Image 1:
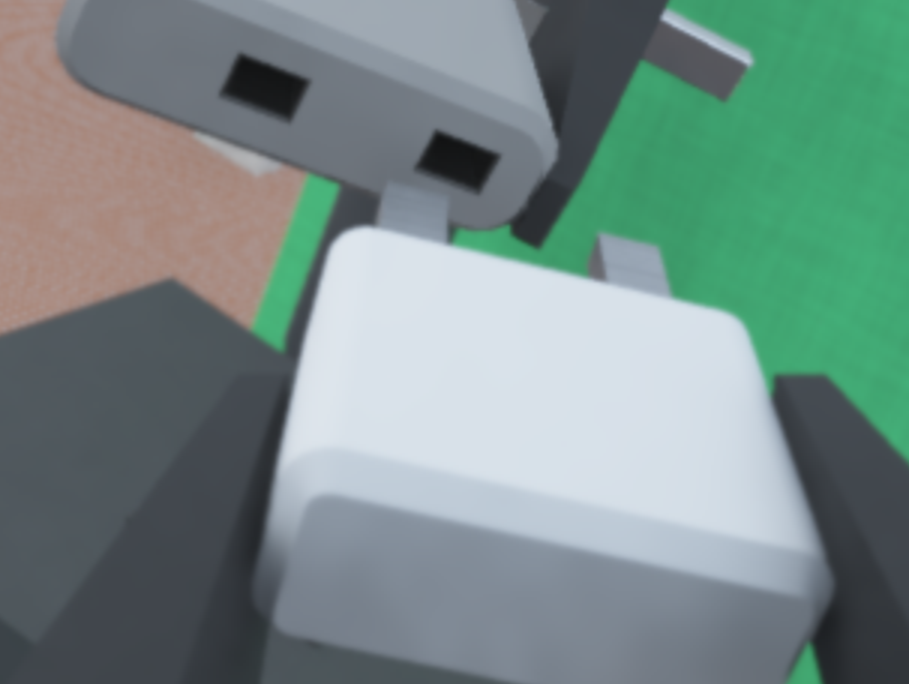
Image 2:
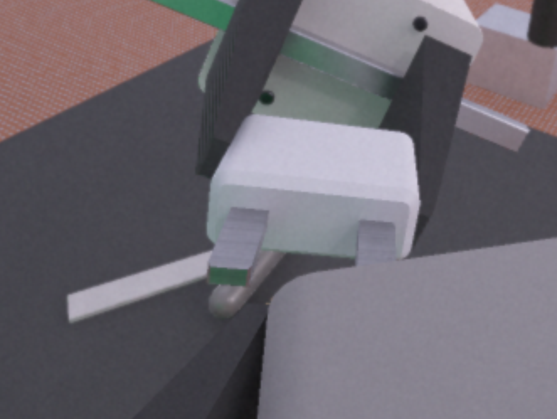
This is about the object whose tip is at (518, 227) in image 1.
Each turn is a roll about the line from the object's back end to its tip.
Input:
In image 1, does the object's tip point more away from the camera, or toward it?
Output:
Away

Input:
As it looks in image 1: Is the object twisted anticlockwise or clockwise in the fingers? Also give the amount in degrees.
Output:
Clockwise, 16 degrees
